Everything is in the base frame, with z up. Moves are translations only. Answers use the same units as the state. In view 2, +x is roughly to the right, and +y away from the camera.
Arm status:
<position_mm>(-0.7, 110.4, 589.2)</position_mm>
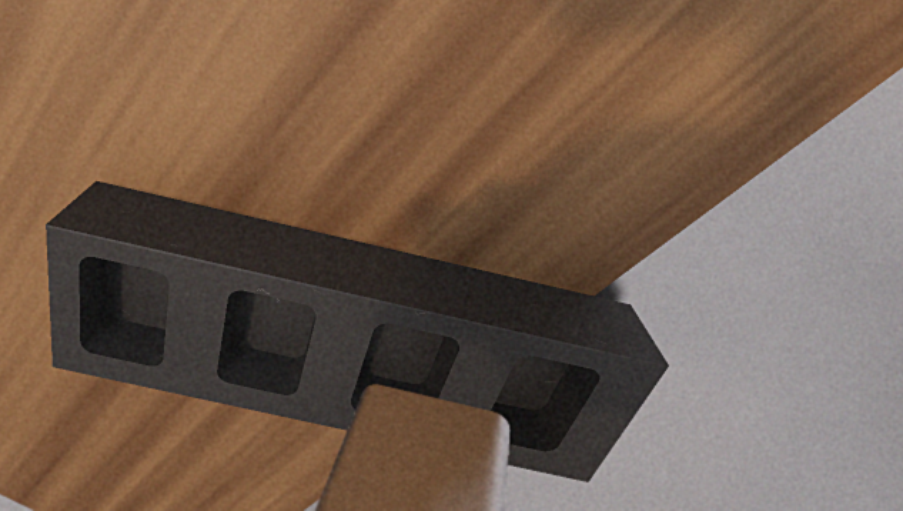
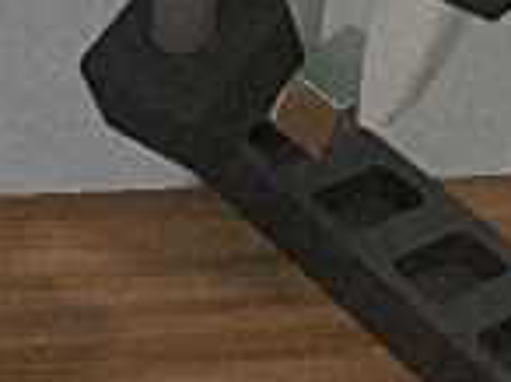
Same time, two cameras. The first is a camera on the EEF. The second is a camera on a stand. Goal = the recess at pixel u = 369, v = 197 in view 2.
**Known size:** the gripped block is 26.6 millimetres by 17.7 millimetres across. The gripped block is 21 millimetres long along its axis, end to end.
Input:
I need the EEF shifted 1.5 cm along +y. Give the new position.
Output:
(-0.7, 125.4, 589.2)
